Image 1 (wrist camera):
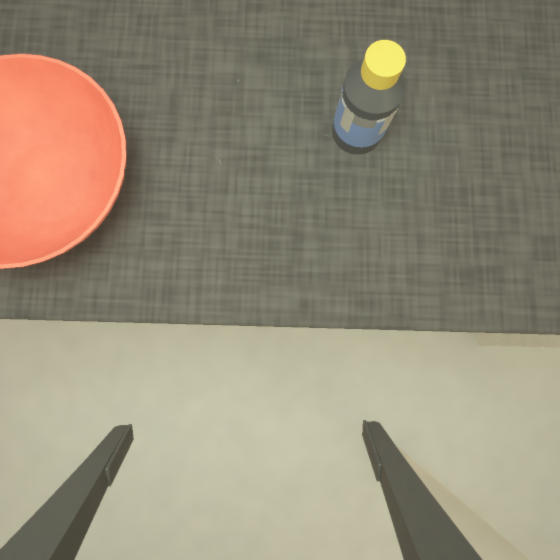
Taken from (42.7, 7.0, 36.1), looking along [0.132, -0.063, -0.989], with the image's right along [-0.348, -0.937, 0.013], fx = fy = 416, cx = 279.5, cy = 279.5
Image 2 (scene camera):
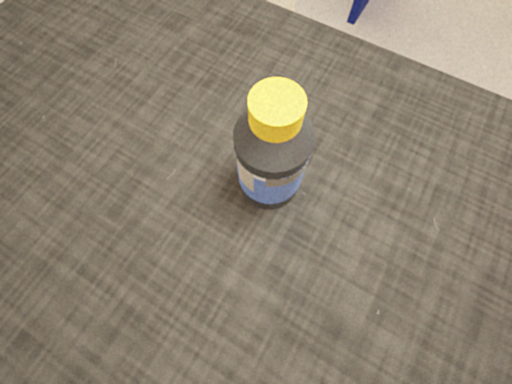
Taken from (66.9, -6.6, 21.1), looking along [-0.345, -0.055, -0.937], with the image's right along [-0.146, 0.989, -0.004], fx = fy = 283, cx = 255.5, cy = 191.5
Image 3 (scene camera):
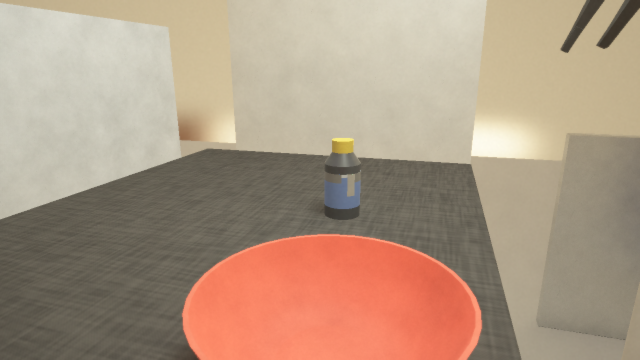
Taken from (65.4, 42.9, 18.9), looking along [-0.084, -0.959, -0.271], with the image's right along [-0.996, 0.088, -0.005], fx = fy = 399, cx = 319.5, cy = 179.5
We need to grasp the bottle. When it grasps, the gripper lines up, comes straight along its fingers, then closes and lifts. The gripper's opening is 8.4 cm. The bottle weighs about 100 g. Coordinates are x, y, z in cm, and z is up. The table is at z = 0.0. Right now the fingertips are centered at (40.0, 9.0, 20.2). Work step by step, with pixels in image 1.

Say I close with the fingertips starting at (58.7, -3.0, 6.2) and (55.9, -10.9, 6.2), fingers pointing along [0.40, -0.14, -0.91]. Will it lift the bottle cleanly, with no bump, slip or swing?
Open fingertips: (323, 100) and (431, 99)
Their height above the table: 6.2 cm
Way in: clear.
The fingers overlap it by 2.2 cm from their tips.
Width at the pads: 4.5 cm
Once gripped, the pads press on it about 10° from head-on.
Weight: about 100 g
Center of mass: (367, 104)
The pads can hold that.
Answer: Yes.
